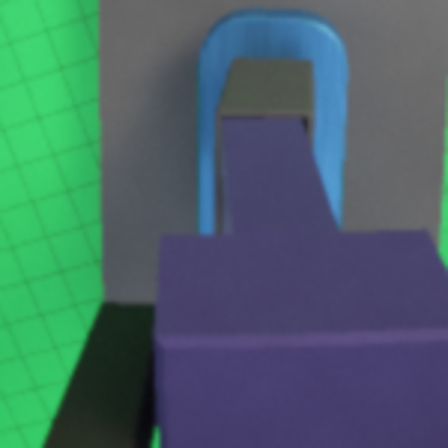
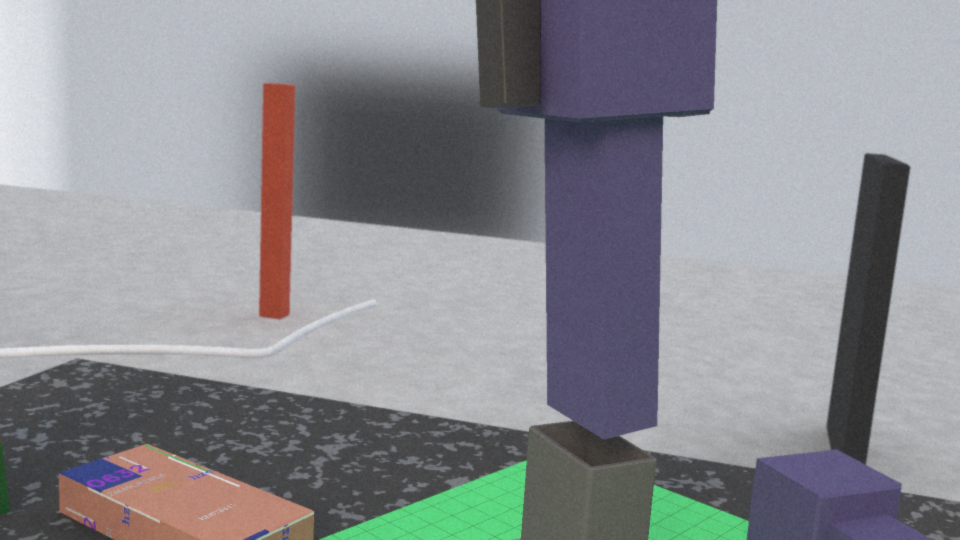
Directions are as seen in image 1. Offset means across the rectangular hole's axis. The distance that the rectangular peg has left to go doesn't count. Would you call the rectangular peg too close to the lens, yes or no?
Yes

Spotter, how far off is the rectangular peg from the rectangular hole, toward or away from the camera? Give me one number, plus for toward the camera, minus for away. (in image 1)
+2.9 mm

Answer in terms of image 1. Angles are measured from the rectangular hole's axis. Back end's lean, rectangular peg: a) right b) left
a
